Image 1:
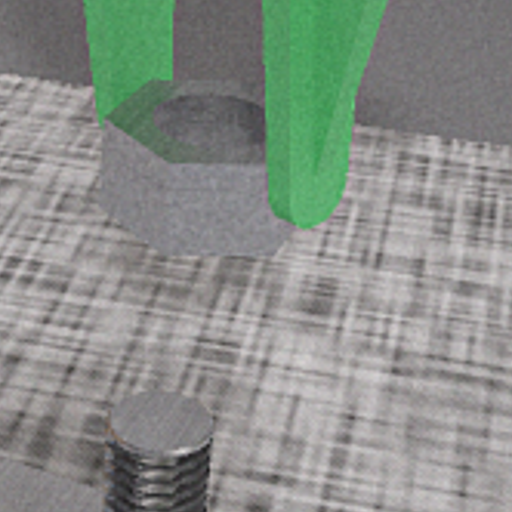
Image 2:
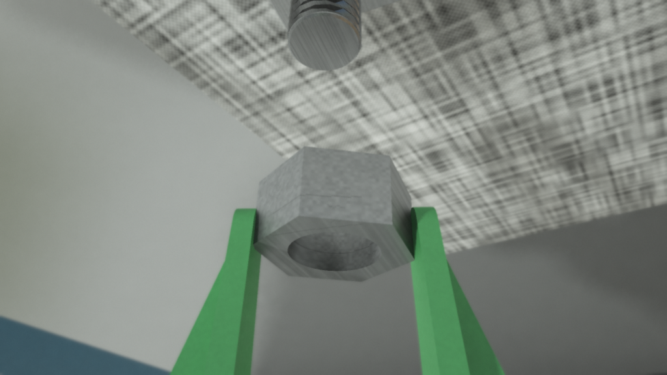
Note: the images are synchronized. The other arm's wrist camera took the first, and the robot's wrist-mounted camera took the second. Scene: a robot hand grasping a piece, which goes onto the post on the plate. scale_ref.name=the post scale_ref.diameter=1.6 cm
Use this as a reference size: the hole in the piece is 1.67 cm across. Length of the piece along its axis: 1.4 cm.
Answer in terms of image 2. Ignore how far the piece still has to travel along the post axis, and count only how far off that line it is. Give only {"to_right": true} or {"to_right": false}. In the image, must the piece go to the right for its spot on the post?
{"to_right": false}

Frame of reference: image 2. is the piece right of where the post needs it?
yes

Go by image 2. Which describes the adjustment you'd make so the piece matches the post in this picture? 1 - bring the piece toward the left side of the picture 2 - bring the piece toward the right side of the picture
1

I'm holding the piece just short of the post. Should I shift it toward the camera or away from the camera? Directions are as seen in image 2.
I should shift it toward the camera.
